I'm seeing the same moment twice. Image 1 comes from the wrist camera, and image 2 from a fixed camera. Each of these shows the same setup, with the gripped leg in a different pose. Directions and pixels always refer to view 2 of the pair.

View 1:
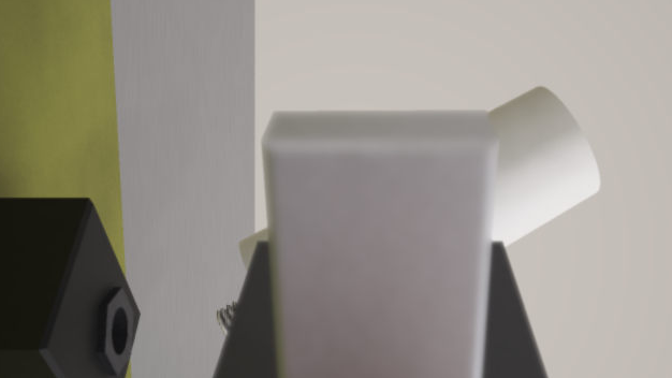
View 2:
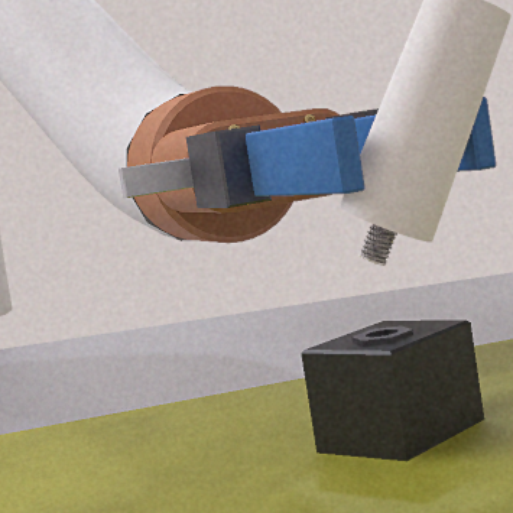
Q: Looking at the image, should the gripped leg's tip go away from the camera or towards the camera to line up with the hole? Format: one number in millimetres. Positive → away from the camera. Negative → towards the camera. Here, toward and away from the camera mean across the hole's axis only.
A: 1.5
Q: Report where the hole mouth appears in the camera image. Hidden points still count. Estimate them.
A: [381, 333]

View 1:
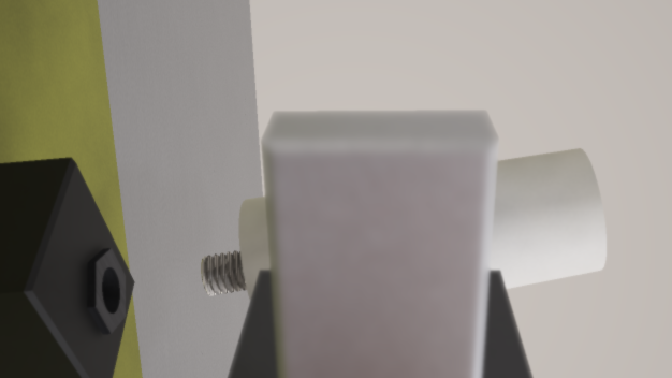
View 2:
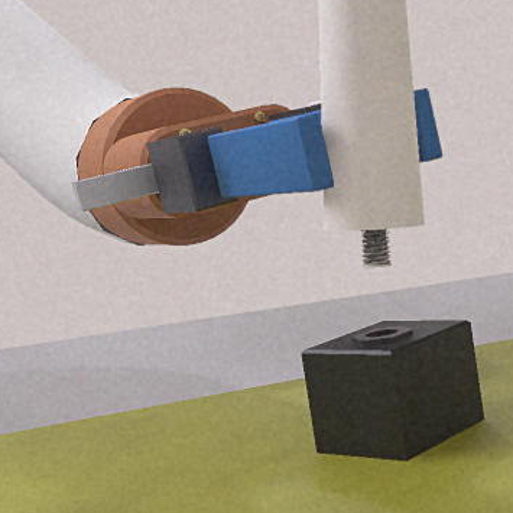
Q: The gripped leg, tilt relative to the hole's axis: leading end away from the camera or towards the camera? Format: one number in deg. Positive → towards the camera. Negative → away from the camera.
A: 2.2
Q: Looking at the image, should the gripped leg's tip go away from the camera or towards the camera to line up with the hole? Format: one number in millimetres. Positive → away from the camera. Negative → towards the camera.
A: 2.4
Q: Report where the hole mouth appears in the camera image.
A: [381, 333]

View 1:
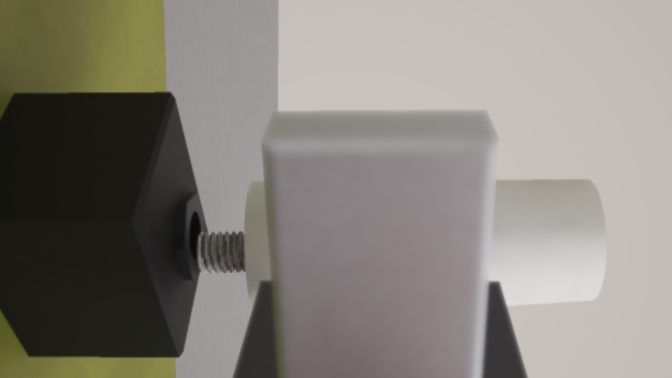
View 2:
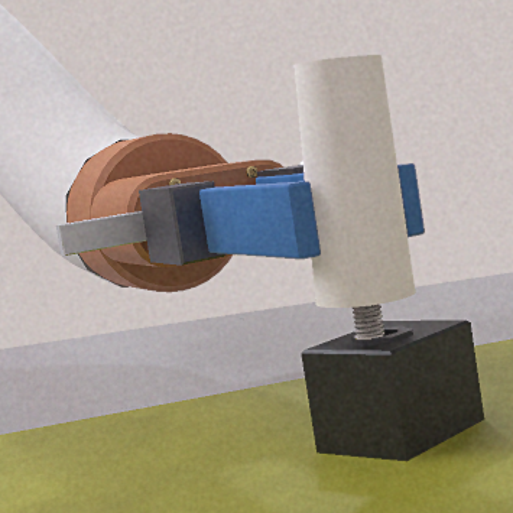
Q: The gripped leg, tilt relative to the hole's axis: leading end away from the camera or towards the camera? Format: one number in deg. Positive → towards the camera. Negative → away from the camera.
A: -0.4
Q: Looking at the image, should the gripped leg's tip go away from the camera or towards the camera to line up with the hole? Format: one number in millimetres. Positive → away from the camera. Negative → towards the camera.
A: 4.5
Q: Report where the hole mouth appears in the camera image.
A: [381, 333]
